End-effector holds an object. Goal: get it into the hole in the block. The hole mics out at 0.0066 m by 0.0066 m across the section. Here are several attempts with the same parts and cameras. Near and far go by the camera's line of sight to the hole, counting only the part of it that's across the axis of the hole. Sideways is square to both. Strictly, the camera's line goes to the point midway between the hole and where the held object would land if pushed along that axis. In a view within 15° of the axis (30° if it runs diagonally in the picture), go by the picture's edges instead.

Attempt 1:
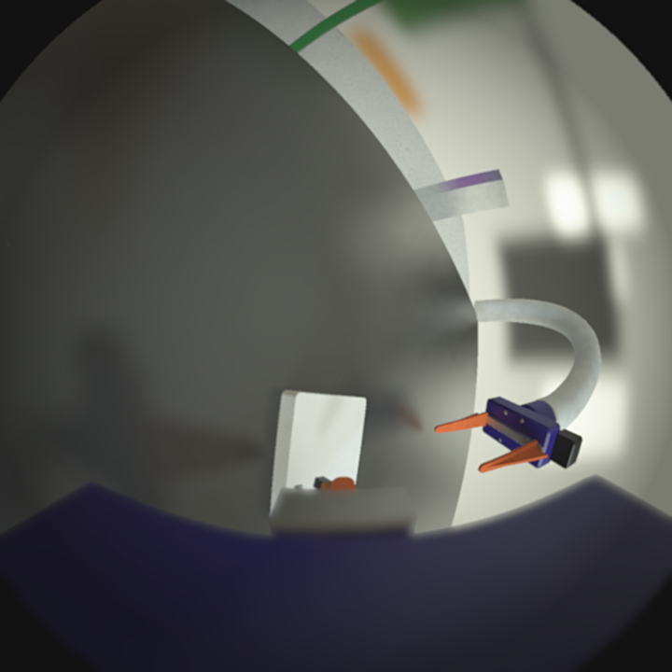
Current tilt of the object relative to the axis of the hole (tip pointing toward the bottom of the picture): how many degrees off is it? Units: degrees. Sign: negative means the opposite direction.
-6

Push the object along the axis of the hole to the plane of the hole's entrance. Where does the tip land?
(300, 473)

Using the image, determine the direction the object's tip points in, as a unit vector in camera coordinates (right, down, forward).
[-0.73, -0.06, 0.68]

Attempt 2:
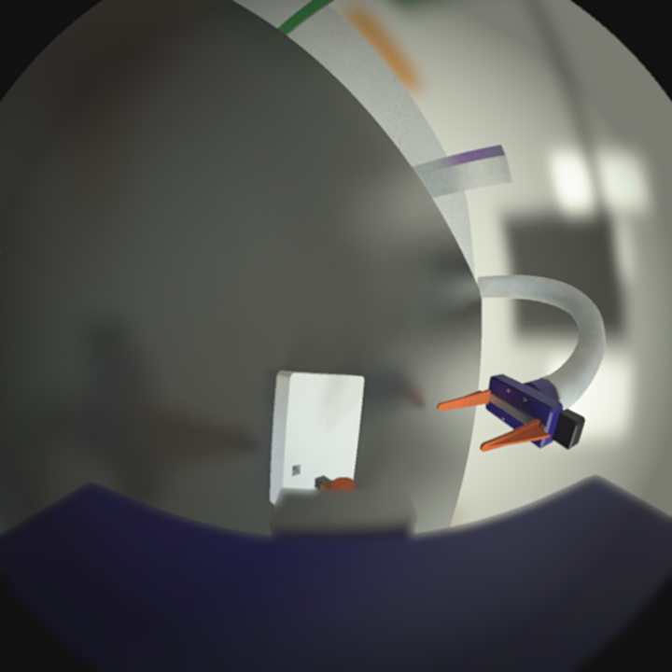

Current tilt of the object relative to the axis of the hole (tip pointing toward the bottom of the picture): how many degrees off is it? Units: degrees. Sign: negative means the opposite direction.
-5

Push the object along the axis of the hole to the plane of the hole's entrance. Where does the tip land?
(296, 469)

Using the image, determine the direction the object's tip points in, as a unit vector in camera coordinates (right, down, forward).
[-0.69, -0.04, 0.72]

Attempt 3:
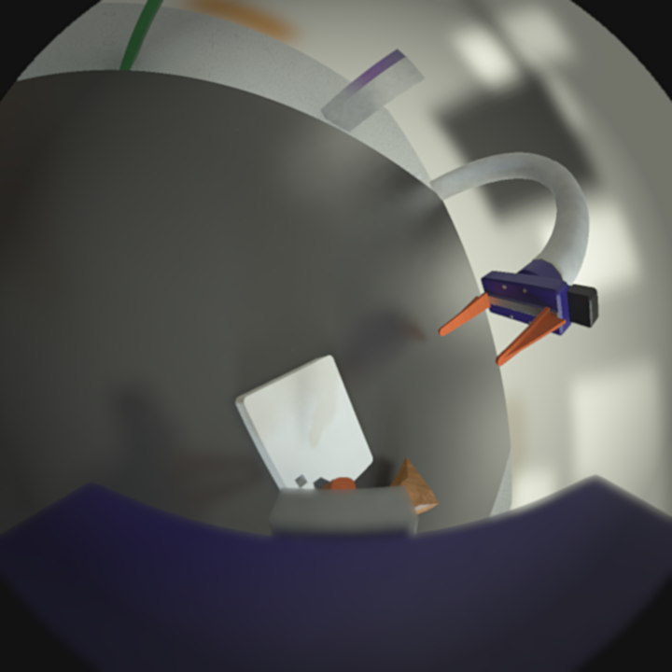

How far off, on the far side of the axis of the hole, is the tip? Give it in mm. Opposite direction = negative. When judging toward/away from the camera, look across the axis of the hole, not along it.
+1.2

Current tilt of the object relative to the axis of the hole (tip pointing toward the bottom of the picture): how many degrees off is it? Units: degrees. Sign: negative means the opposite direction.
-7

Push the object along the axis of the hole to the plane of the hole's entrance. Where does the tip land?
(303, 479)

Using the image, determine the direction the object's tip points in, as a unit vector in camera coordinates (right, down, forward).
[-0.75, 0.01, 0.66]

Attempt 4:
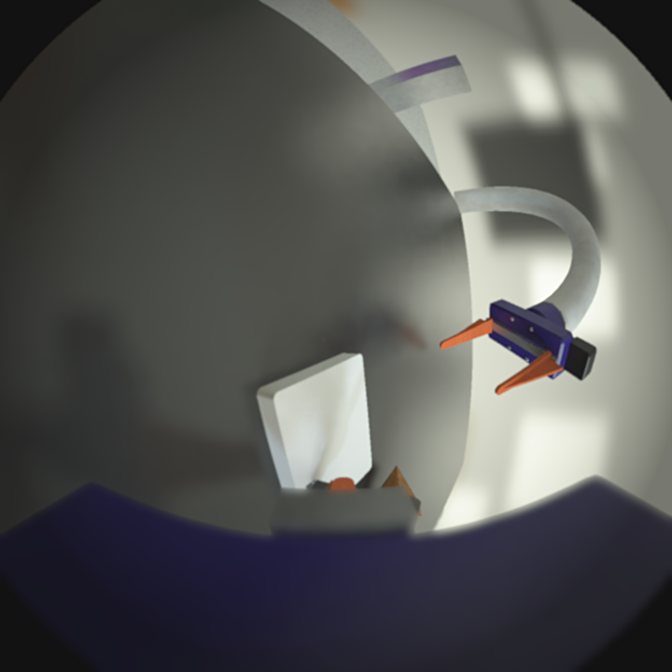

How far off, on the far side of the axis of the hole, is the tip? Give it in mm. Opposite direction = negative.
+0.8

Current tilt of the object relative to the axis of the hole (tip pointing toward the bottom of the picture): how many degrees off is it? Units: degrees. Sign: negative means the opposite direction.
+9

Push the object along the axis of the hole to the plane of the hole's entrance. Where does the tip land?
(313, 486)

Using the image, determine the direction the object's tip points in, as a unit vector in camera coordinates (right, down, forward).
[-0.92, -0.04, 0.39]

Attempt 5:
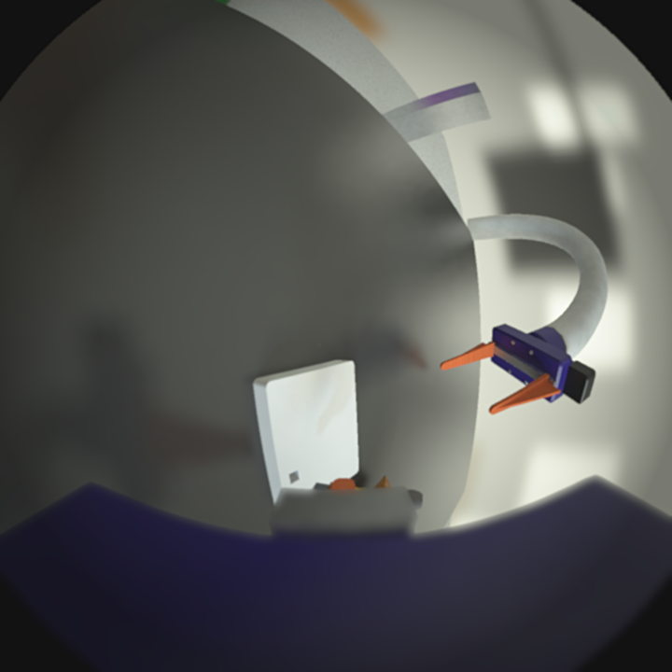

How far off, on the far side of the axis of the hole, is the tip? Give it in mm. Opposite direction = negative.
-0.9

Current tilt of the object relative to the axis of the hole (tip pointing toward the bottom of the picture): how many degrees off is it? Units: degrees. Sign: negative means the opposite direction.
+18

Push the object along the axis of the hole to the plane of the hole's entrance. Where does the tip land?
(292, 477)

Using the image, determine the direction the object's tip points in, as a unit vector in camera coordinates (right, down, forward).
[-0.97, -0.01, 0.26]

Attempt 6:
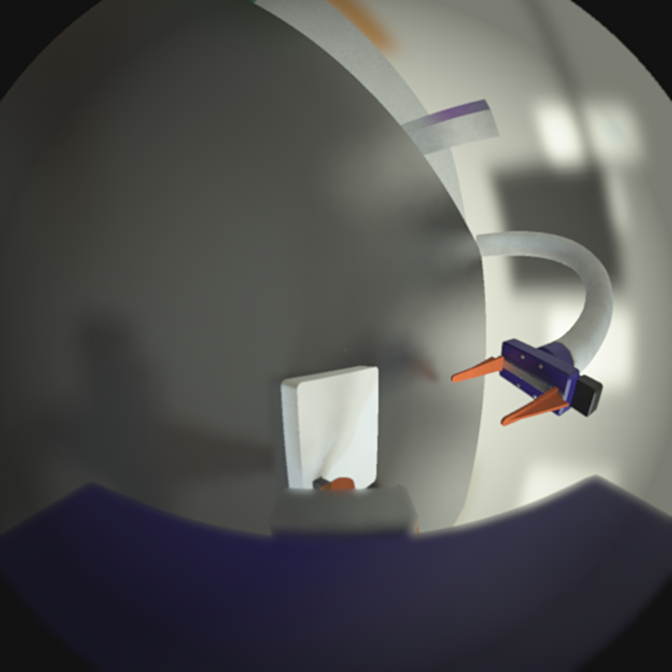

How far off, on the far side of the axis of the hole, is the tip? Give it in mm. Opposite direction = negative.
0.0

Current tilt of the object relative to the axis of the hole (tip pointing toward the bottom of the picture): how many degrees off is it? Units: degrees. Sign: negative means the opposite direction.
0

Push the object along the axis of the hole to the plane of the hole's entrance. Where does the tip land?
(317, 483)

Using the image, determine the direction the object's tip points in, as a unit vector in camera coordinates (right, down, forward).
[-0.75, 0.01, 0.66]

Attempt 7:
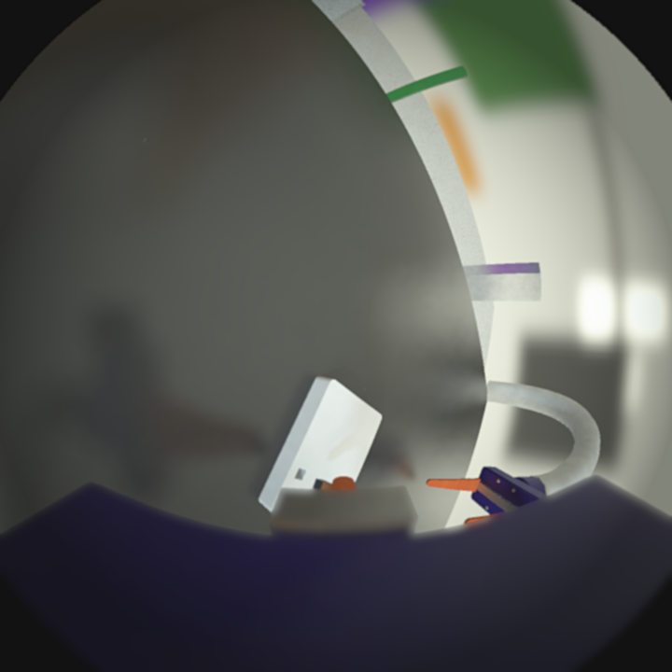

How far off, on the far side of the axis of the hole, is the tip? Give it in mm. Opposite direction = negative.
+1.8

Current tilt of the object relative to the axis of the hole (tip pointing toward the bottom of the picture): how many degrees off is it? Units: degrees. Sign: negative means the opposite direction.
+3

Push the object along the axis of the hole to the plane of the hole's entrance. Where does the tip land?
(303, 474)

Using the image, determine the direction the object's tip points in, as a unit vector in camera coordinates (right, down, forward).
[-0.75, 0.01, 0.66]

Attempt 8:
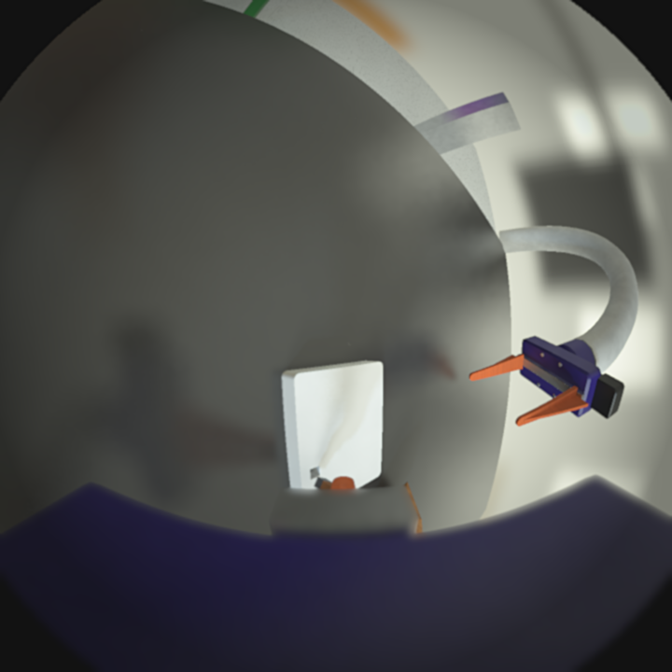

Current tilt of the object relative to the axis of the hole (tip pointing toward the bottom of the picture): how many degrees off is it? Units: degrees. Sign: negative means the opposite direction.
-1

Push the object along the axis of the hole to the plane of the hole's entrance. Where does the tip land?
(313, 478)

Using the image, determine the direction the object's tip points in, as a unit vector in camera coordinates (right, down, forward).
[-0.65, 0.01, 0.76]
